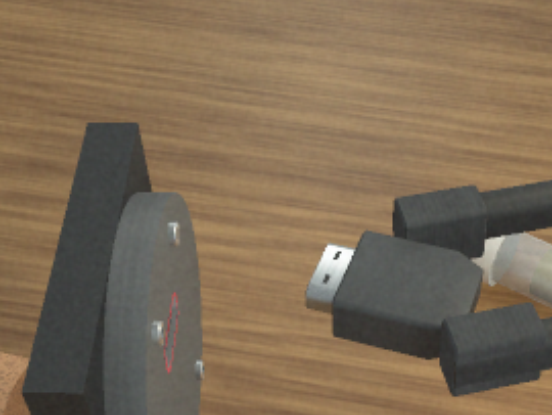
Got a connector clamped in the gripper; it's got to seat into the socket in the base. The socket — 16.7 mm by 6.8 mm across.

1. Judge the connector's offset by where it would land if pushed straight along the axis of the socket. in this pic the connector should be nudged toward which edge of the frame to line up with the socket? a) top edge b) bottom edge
b

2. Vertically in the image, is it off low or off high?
High

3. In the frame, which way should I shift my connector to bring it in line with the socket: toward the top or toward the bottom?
bottom

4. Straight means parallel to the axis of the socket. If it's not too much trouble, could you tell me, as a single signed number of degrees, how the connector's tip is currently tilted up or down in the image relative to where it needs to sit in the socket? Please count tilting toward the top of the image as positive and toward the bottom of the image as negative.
+12.6°

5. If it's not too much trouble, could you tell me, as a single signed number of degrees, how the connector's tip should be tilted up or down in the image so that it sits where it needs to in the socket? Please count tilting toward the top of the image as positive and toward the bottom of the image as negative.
-12.6°

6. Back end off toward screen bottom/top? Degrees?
Toward screen bottom, 12.6°

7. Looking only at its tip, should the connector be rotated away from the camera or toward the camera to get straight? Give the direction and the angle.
Toward the camera, 10.8°

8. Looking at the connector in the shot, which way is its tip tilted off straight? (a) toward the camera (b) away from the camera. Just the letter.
b

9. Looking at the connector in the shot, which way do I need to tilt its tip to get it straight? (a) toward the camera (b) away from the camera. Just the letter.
a
